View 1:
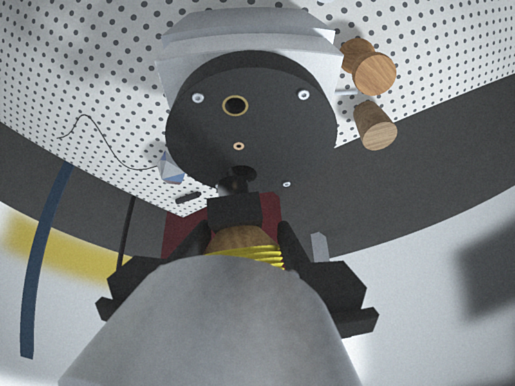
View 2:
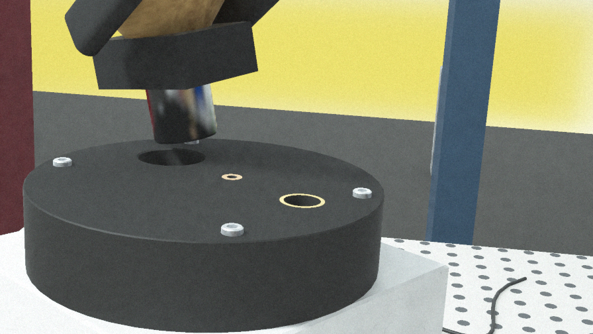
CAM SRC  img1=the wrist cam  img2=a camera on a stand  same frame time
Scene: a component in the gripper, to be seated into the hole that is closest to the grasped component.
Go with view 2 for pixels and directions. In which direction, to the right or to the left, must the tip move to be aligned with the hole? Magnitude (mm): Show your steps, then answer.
Tip at (186, 136), hole at (171, 156)
Gap along the axis ≈ 6.7 mm
Pushed straight in, it lands at (186, 153)
Its miss has a component of 14.5 px to the right
Scale that way ≈ 2.62 px/mm
Offset = 14.5 / 2.62 = 5.5 mm
Final answer: 5.5 mm left
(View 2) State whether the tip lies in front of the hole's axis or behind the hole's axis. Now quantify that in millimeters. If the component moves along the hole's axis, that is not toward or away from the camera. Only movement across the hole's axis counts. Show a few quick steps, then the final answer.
View 2: tip at (186, 136), hole at (171, 156)
View 1: tip at (232, 182), hole at (241, 175)
Let g be the gap along the axis, d the offset away from view 2's camera, and s the offset to the right in view 2
s ≈ 5.5 mm
In view 2 it looks 7.7 mm out along the axis: 0.97 g + 0.26 d = 7.7
In view 1 it looks -7.4 mm across the axis (right is positive): -0.59 d - 0.81 s = -7.4
Solving: g = 6.6 mm, d = 5.0 mm
Final answer: 5.0 mm behind
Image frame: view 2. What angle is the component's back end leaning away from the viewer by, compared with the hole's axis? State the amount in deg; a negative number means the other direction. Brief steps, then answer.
If it were straight, the component would be seen about 76° from end-on
It's seen about 80° from end-on
Its back end leans 80 - 76 = 4° away from the viewer, so its tip points toward the viewer
Final answer: +4
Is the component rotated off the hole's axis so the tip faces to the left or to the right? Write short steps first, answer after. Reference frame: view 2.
Tip at (186, 136)
50 mm back along its center line: (164, 6)
If it were straight, that would be at (189, 5)
The difference has a component of 25.1 px to the left
At about 2.72 px/mm, that's 25.1 / 2.72 = 9.2 mm
Its back end leans asin(9.2 / 50) = 11° that way, so its tip points to the right
Final answer: Right
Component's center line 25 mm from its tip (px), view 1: (235, 211)
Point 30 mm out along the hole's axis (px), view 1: (241, 207)
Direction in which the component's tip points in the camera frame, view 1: [-0.14, -0.92, 0.37]
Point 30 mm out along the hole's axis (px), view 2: (172, 78)
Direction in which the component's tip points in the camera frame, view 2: [0.14, 0.96, 0.23]
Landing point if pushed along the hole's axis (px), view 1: (232, 175)
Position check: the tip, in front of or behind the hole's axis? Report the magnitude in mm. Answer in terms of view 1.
0.9 mm behind
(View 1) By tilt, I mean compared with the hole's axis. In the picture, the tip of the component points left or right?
left
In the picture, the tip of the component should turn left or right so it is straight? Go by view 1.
right
